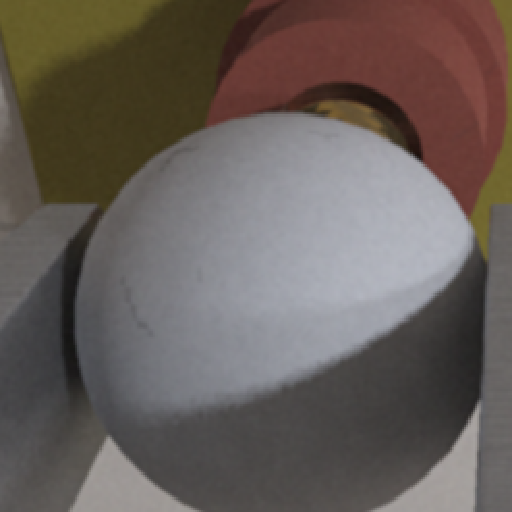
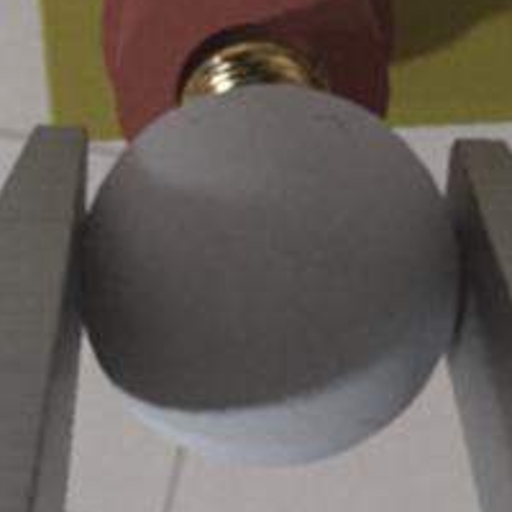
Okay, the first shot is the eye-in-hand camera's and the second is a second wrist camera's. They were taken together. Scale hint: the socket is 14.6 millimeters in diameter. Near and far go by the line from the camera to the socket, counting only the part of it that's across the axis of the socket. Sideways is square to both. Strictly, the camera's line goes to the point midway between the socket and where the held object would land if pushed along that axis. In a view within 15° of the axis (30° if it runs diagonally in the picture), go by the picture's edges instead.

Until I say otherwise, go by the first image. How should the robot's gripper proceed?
It's lined up and straight, so slide it straight in.
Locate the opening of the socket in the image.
[344, 158]
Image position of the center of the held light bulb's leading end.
[340, 169]
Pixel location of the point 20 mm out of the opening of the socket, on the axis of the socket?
[316, 242]
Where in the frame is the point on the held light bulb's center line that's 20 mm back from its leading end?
[311, 258]
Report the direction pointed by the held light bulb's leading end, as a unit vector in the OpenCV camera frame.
[0.00, -0.46, 0.89]
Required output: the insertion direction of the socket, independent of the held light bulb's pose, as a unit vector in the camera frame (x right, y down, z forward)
[0.00, -0.46, 0.89]
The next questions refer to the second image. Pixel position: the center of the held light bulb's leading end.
[254, 108]
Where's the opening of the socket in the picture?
[252, 95]
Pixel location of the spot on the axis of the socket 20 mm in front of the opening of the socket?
[260, 191]
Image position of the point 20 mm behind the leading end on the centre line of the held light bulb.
[262, 207]
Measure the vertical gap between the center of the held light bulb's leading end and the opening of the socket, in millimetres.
3
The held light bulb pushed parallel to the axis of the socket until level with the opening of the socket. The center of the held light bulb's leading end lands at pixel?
[253, 95]
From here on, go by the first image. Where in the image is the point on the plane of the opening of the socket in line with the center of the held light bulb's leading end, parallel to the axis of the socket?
[344, 158]
